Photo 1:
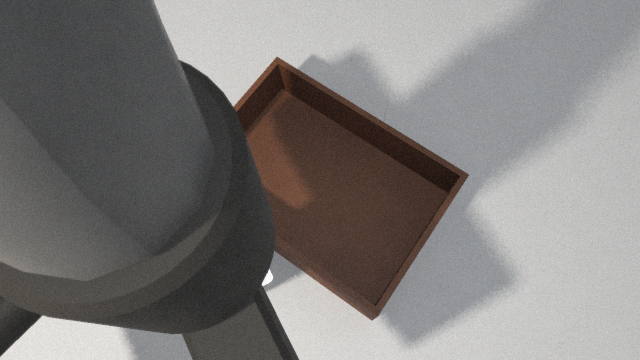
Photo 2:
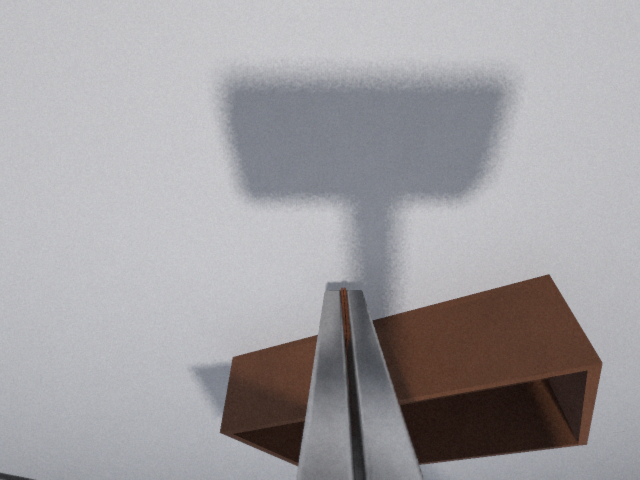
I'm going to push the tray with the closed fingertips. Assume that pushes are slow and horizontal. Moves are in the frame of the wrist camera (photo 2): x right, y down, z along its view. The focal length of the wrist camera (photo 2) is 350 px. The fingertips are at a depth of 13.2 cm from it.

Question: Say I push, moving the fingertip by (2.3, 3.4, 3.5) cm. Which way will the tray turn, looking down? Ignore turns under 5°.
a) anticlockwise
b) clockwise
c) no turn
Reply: c

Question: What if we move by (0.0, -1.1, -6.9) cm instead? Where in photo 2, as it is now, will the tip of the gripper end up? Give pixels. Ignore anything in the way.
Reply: (366, 302)
